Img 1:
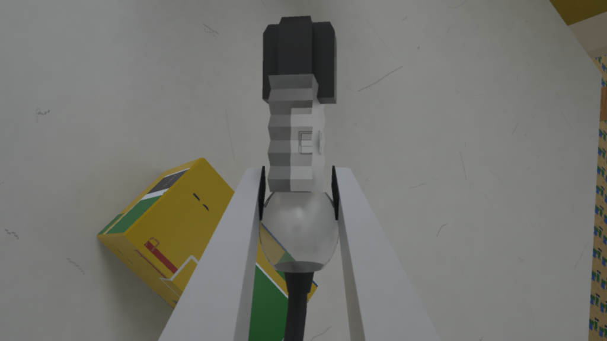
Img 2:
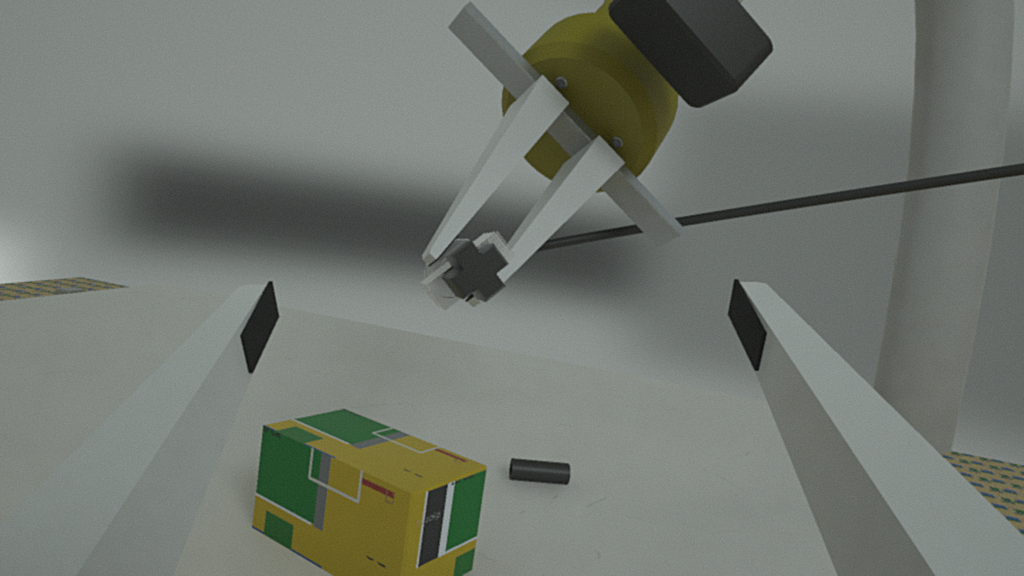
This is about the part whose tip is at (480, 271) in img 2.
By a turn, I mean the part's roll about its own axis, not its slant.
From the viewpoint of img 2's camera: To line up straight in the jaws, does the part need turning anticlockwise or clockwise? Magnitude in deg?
anticlockwise, 9 degrees

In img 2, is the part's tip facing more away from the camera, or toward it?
toward

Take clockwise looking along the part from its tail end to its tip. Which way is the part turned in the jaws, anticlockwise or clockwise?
anticlockwise

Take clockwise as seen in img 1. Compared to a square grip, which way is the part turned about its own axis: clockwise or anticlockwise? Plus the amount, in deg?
anticlockwise, 9 degrees
